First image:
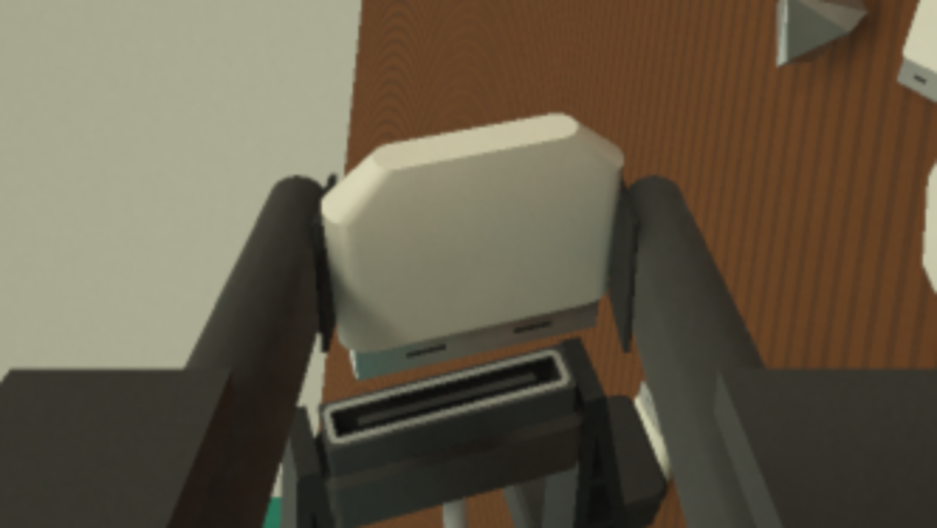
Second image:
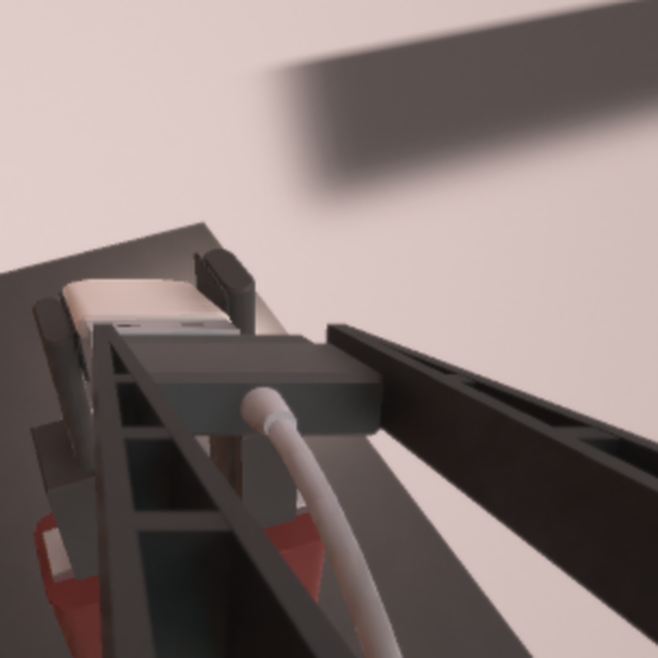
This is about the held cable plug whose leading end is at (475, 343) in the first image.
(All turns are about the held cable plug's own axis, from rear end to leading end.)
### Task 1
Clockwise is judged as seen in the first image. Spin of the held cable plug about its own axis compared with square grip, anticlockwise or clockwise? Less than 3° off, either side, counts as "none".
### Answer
anticlockwise

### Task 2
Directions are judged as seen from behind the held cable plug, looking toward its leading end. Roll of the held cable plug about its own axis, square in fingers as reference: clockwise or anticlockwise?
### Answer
anticlockwise

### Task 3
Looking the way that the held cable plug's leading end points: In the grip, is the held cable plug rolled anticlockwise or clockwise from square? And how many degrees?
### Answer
anticlockwise, 17°
